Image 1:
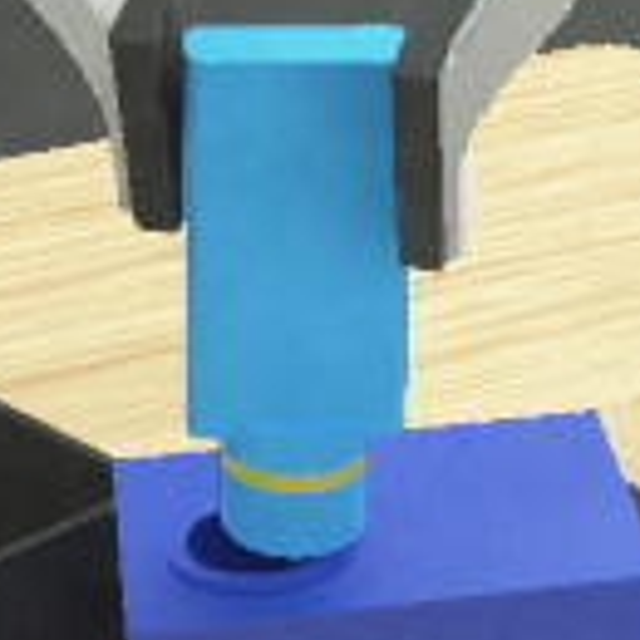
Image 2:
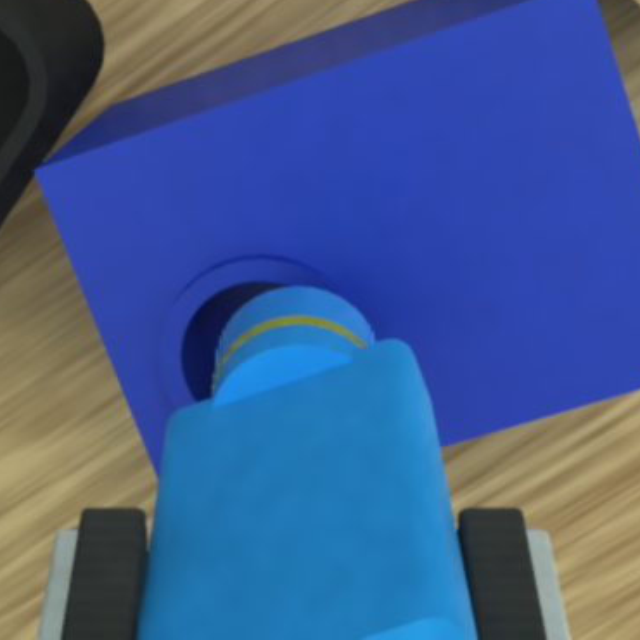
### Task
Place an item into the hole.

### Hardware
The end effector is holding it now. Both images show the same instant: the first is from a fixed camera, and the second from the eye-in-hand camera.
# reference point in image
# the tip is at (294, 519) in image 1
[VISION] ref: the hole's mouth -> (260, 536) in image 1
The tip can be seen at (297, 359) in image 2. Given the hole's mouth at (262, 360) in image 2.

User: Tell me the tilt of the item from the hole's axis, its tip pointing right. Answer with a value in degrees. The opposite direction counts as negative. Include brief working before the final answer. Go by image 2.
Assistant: Tip at (297, 359)
50 mm back along its center line: (301, 558)
If it were straight, that would be at (251, 537)
The difference has a component of 54.9 px right
At about 9.95 px/mm, that's 54.9 / 9.95 = 5.5 mm
Its rear end leans asin(5.5 / 50) = 6° that way, so its tip points left
Answer: -6
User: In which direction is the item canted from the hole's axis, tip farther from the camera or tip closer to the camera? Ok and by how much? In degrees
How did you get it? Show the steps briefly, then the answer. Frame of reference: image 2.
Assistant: If it were straight, the item would be seen about 21° from end-on
It's seen about 23° from end-on
Its rear end leans 23 - 21 = 2° farther from the camera, so its tip points closer to the camera
Answer: 2° closer
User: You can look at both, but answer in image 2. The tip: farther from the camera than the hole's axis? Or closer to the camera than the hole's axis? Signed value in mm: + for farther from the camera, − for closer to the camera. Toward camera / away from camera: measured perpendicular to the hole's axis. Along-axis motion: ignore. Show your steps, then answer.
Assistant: Image 2: tip at (297, 359), hole at (262, 360)
Image 1: tip at (294, 519), hole at (260, 536)
Let g be the gap along the axis, d the offset away from image 2's camera, and s the offset to the right in image 2
s ≈ 4.5 mm
In image 2 it looks -1.5 mm out along the axis: 0.37 g + 0.93 d - 0.03 s = -1.5
In image 1 it looks 2.1 mm out along the axis: 0.88 g - 0.4 d - 0.27 s = 2.1
Solving: g = 2.6 mm, d = -2.5 mm
Answer: -2.5
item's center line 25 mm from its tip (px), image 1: (295, 373)
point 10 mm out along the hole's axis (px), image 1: (254, 477)
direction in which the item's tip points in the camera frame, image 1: [-0.07, 0.82, 0.56]
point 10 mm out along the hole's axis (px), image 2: (253, 387)
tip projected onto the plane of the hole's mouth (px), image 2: (299, 353)
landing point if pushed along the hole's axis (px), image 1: (295, 534)
